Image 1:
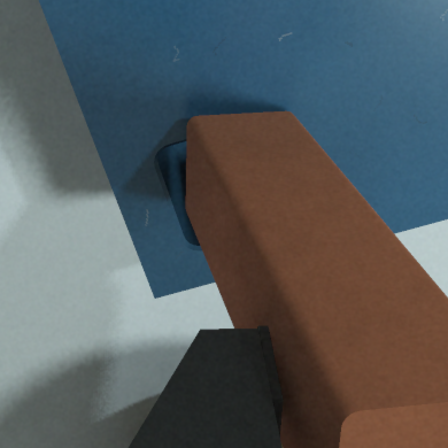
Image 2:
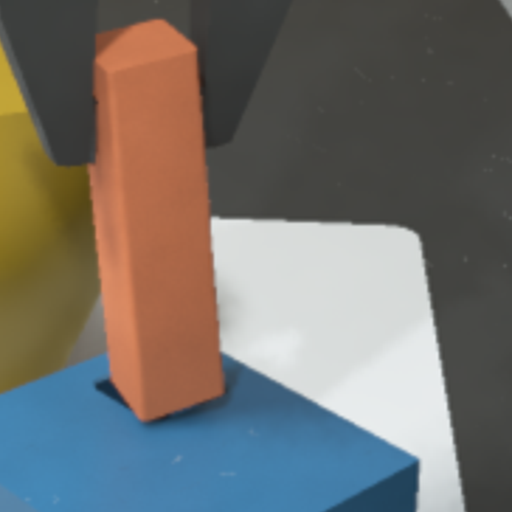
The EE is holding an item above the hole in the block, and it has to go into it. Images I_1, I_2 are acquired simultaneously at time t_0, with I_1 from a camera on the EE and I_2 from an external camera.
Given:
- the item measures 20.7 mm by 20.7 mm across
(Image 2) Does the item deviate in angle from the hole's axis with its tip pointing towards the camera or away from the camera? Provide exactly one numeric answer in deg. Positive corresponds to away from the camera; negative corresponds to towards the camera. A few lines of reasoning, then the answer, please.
If it were straight, the item would be seen about 61° from end-on
It's seen about 56° from end-on
Its back end leans 61 - 56 = 5° towards the camera, so its tip points away from the camera
=> 5
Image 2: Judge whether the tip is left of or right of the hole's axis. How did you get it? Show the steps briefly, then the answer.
Tip at (167,384), hole at (161,385)
Gap along the axis ≈ 4.0 mm
Pushed straight in, it lands at (166,400)
Its miss has a component of 6.0 px right
Scale that way ≈ 4.34 px/mm
Offset = 6.0 / 4.34 = 1.4 mm
=> right
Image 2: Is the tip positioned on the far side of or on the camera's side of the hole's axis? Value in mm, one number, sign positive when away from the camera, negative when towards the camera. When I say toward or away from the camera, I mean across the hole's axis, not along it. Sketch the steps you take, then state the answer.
Image 2: tip at (167,384), hole at (161,385)
Image 1: tip at (239,164), hole at (228,187)
Let g be the gap along the axis, d the offset away from image 2's camera, and s the offset to the right in image 2
s ≈ 1.4 mm
In image 2 it looks 0.2 mm out along the axis: 0.88 g + 0.48 d = 0.2
In image 1 it looks 2.8 mm across the axis (right is positive): -0.57 d - 0.82 s = 2.8
Solving: g = 4.0 mm, d = -6.9 mm
=> -6.9
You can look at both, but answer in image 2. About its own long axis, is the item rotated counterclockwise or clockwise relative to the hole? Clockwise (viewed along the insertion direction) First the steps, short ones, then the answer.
Across its tip, its midline runs from (125,399) to (208,370)
Matched to the hole, that would run from (132,405) to (200,364)
So it's rolled about 18° clockwise
=> clockwise
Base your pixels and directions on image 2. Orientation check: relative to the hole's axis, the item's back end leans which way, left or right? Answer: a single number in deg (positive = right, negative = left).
-7
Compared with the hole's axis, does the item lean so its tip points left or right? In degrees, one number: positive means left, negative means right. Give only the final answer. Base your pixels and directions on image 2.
-7
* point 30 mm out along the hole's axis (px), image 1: (242,269)
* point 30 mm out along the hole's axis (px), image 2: (165,266)
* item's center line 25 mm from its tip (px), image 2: (158,289)
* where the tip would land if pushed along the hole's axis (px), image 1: (237,155)
